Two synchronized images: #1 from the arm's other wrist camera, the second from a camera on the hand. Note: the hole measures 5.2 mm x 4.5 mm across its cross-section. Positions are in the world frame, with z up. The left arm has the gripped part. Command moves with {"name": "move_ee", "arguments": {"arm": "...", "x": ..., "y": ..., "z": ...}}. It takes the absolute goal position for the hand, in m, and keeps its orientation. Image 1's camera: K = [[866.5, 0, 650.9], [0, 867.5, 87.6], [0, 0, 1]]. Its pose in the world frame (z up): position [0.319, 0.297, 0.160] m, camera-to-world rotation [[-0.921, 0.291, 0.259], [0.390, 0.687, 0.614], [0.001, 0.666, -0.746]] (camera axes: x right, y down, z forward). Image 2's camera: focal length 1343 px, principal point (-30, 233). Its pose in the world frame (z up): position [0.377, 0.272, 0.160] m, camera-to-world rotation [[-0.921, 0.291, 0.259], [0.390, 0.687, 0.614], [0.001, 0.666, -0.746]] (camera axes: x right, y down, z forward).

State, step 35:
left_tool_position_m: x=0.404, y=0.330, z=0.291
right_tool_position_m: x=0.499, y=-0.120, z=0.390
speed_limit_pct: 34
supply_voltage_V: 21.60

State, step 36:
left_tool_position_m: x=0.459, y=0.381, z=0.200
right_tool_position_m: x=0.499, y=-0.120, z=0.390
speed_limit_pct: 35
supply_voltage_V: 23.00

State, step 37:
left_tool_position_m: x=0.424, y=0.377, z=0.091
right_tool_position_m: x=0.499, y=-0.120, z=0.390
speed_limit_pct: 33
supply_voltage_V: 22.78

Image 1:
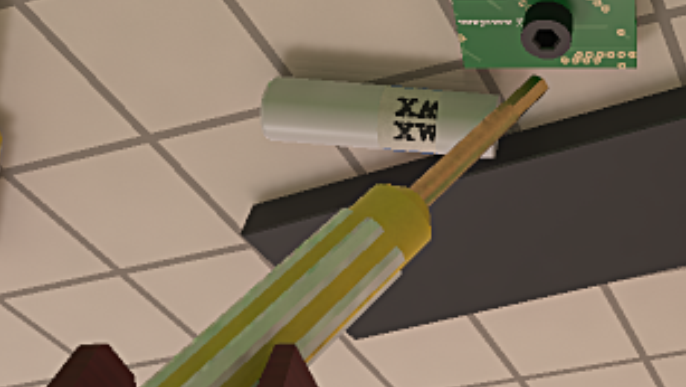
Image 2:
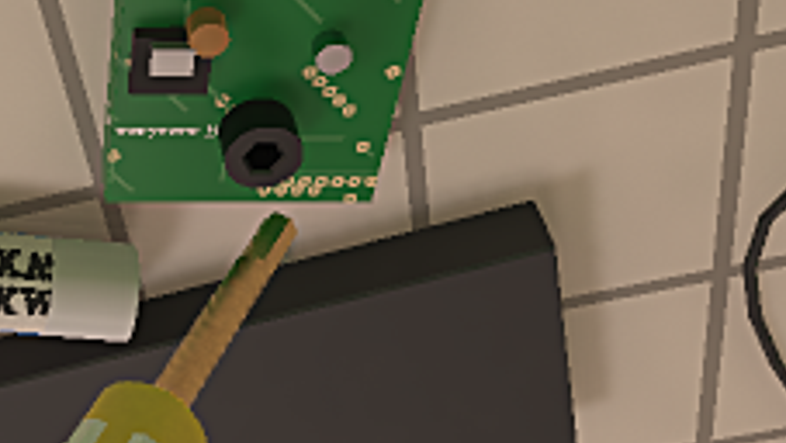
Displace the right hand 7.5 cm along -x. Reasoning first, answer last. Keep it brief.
Now at x=0.499, y=-0.120, z=0.390
Move by x=-0.075, y=0.000, z=0.000
x: 0.499 - 0.075 = 0.424
y: -0.120 + 0.000 = -0.120
z: 0.390 + 0.000 = 0.390
Final answer: {"name": "move_ee", "arguments": {"arm": "right", "x": 0.424, "y": -0.120, "z": 0.390}}

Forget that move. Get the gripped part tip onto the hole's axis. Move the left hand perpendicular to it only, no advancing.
{"name": "move_ee", "arguments": {"arm": "left", "x": 0.424, "y": 0.377, "z": 0.091}}
